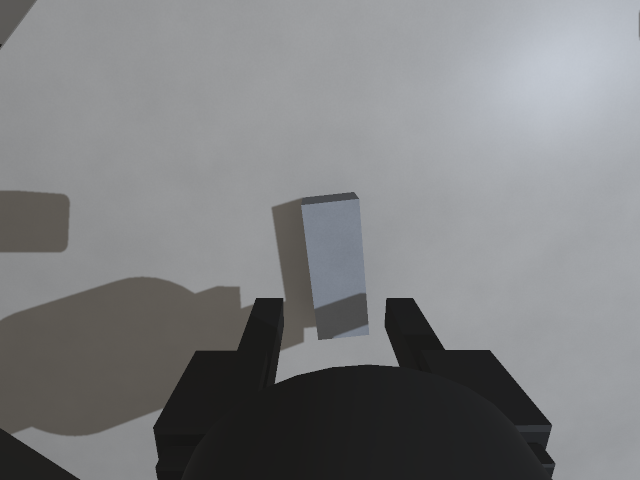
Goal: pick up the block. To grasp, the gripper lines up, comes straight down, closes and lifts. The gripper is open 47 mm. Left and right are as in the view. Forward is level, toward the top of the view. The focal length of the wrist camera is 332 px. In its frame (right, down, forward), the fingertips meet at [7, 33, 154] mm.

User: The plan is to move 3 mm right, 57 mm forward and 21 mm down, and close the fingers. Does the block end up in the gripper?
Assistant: No.

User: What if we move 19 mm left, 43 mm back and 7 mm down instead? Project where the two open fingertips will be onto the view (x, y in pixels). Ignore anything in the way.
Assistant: [250, 379] and [340, 378]

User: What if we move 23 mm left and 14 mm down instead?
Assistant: [241, 297] and [334, 297]

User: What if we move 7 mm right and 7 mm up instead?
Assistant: [297, 319] and [403, 319]

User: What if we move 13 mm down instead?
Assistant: [286, 298] and [379, 298]
